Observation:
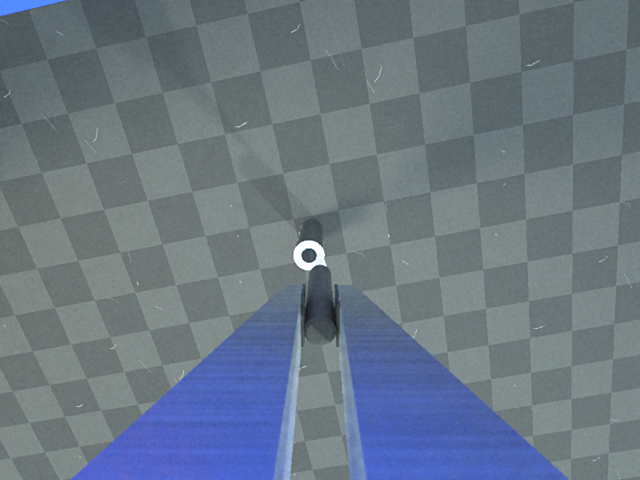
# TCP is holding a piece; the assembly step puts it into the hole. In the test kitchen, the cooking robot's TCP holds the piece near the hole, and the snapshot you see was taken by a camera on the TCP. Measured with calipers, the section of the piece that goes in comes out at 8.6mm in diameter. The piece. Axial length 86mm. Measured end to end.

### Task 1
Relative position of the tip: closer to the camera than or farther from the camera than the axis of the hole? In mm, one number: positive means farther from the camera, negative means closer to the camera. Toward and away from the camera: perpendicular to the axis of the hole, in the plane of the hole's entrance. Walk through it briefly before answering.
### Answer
Tip at (320, 252), hole at (309, 255)
Gap along the axis ≈ 6.1 mm
Pushed straight in, it lands at (320, 249)
Its miss has a component of 6.7 px closer to the camera
Scale that way ≈ 1.61 px/mm
Offset = 6.7 / 1.61 = 4.2 mm
=> -4.2
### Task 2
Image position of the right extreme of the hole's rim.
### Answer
(317, 256)
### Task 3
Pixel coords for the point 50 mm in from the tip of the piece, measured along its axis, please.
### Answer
(320, 288)
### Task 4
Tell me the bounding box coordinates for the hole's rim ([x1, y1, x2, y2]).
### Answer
[300, 247, 317, 263]
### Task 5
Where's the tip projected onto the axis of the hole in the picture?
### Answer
(308, 258)
